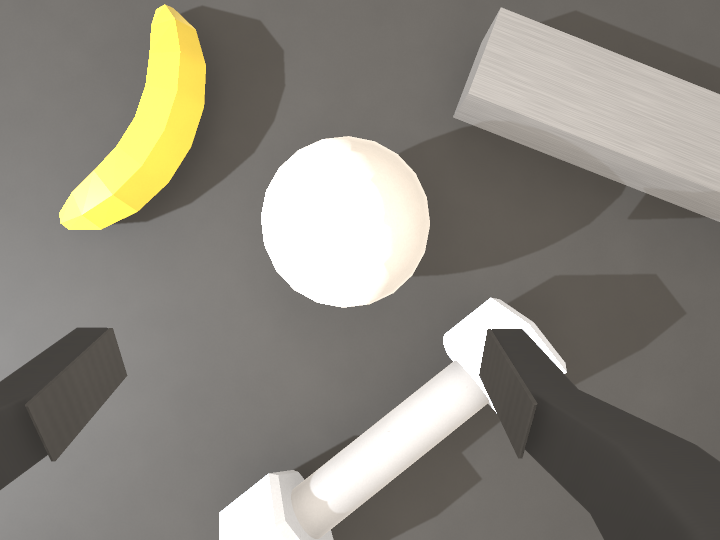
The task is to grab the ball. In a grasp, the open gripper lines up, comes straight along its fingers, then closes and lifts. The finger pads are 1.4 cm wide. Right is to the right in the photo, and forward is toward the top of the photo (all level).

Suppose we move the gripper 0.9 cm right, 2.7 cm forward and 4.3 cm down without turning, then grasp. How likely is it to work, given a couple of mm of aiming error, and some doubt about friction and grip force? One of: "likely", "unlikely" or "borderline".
unlikely
